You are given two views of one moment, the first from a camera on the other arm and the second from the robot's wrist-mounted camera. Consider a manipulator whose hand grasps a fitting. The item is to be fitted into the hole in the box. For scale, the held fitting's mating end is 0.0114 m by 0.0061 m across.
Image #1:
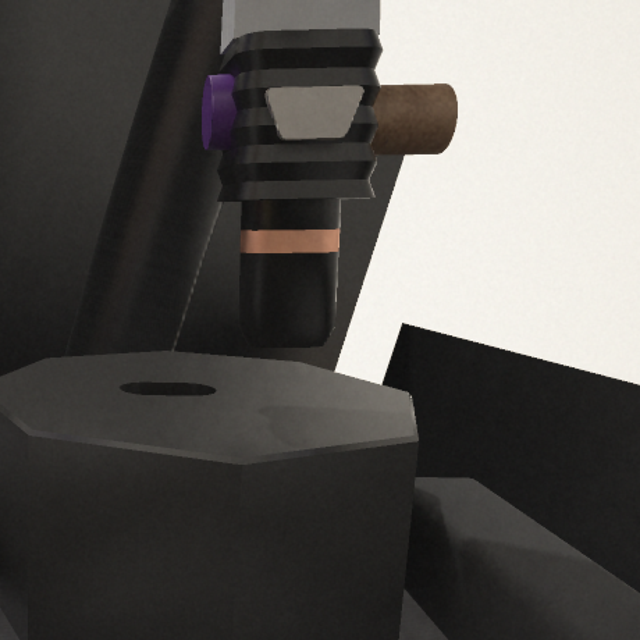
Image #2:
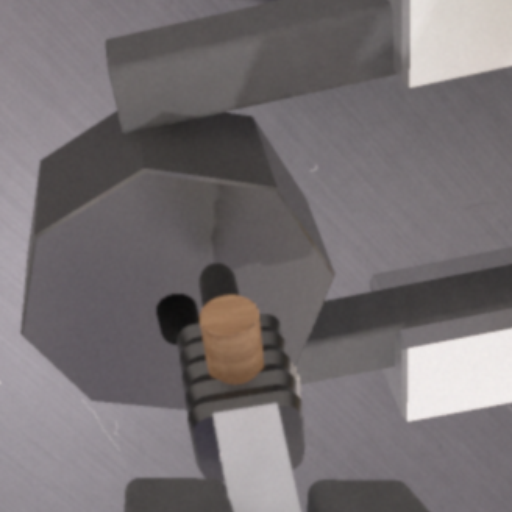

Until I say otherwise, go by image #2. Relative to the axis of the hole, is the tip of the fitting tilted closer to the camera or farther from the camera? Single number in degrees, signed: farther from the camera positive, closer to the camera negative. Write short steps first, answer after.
If it were straight, the fitting would be seen about 39° from end-on
It's seen about 41° from end-on
Its rear end leans 41 - 39 = 2° farther from the camera, so its tip points closer to the camera
Final answer: -2

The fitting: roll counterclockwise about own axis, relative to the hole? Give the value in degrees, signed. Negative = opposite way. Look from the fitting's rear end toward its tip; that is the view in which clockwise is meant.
-2

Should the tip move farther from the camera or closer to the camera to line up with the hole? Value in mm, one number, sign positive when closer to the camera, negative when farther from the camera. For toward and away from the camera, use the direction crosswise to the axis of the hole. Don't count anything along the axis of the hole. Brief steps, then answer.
Image #2: tip at (217, 283), hole at (179, 320)
Image #1: tip at (285, 344), hole at (167, 388)
Let g be the gap along the axis, d the offset away from image #2's camera, and s the offset to the right in image #2
s ≈ 7.6 mm
In image #2 it looks -5.2 mm out along the axis: 0.66 g + 0.75 d - 0.03 s = -5.2
In image #1 it looks 6.0 mm out along the axis: 0.97 g - 0.02 d - 0.22 s = 6.0
Solving: g = 7.6 mm, d = -13.3 mm
Final answer: -13.3

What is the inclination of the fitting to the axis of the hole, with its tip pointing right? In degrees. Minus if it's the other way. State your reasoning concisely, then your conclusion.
Tip at (217, 283)
30 mm back along its center line: (244, 420)
If it were straight, that would be at (243, 416)
The difference has a component of 0.5 px right
At about 7.17 px/mm, that's 0.5 / 7.17 = 0.1 mm
Its rear end leans asin(0.1 / 30) = 0° that way
Final answer: 0
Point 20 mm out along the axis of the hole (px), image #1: (173, 237)
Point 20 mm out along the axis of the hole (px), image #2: (189, 398)
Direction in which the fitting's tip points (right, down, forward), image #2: [-0.06, -0.66, 0.75]
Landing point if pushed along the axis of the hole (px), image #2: (211, 256)
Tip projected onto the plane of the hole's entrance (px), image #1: (281, 405)
